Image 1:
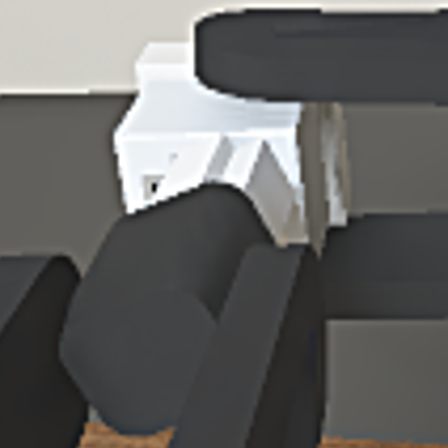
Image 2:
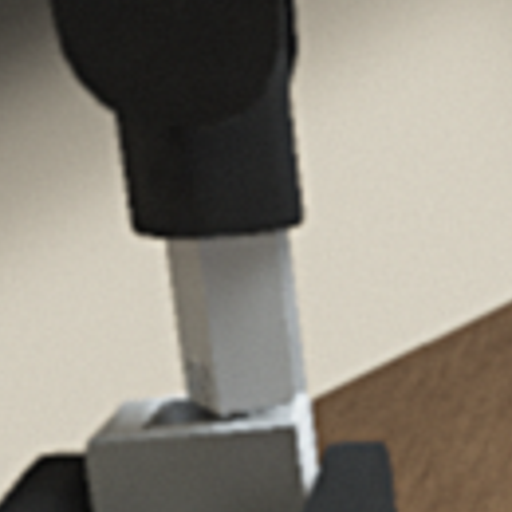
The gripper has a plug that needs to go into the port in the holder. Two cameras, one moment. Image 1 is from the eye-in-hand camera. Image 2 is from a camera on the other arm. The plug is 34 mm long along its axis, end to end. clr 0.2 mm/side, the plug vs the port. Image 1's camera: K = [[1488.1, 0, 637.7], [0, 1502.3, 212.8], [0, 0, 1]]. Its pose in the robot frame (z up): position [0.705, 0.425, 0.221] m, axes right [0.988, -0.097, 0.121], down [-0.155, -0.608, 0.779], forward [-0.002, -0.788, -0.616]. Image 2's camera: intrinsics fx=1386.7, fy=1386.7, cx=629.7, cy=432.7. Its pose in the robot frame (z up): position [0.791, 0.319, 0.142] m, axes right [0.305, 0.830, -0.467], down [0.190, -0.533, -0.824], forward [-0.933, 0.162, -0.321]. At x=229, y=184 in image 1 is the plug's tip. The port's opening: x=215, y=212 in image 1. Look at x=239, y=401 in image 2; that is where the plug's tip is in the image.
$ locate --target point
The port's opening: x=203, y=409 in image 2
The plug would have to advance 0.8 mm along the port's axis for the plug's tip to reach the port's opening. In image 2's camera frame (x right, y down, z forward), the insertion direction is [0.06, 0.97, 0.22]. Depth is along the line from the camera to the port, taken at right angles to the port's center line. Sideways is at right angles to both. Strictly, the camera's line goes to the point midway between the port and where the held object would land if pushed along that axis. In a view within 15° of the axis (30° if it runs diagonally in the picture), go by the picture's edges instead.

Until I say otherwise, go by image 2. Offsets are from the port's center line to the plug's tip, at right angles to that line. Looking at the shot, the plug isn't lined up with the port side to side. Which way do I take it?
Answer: Left
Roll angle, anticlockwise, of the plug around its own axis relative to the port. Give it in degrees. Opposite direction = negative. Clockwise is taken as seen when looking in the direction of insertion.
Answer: 21
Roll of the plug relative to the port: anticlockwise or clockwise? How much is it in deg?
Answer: 21° anticlockwise
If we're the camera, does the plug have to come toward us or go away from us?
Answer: away from us
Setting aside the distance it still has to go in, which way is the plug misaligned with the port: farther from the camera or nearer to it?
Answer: Nearer
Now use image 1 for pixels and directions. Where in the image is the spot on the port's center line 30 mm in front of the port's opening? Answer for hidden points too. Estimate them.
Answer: x=149, y=368
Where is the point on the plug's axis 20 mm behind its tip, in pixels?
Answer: x=189, y=279
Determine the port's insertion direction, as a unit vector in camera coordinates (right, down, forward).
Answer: [-0.07, -0.44, 0.90]
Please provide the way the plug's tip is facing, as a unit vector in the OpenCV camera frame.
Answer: [-0.07, -0.44, 0.90]
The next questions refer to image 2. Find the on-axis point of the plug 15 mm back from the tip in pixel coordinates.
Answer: x=218, y=231
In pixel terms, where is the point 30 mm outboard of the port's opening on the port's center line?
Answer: x=158, y=65
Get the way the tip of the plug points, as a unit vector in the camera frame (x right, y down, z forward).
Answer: [0.06, 0.97, 0.22]
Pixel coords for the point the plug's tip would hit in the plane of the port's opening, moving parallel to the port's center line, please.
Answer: x=240, y=409
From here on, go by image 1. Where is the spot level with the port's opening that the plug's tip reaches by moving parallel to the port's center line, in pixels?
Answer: x=230, y=181
